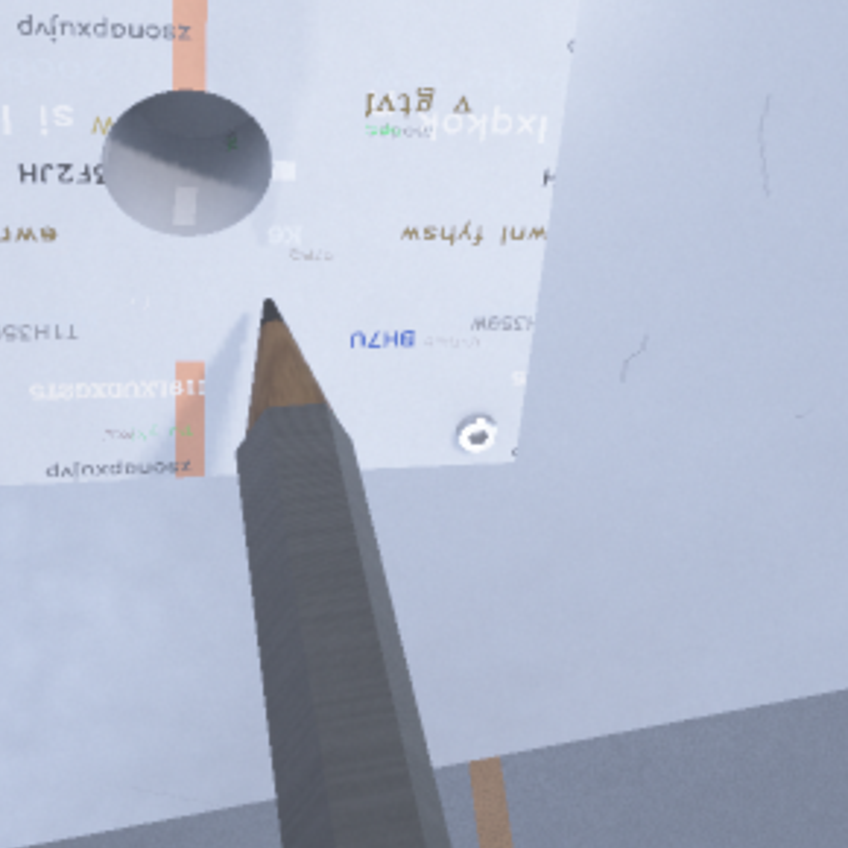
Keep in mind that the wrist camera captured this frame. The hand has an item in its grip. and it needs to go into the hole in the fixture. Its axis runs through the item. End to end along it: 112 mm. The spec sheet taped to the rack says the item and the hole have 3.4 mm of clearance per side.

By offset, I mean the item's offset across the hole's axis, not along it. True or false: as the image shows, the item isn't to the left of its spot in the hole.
True
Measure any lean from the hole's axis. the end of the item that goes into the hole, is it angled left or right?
left
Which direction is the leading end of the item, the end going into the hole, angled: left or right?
left
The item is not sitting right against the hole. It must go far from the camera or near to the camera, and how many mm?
Near to the camera, by 13.6 mm.
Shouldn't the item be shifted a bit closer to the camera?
Yes
